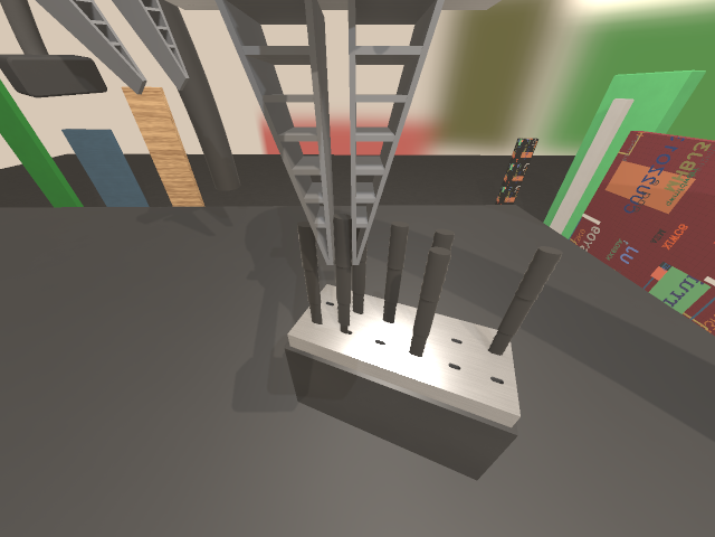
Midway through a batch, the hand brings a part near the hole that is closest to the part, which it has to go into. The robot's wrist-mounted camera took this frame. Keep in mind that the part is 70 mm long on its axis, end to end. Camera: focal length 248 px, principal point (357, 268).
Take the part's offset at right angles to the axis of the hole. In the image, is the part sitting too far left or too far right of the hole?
Left
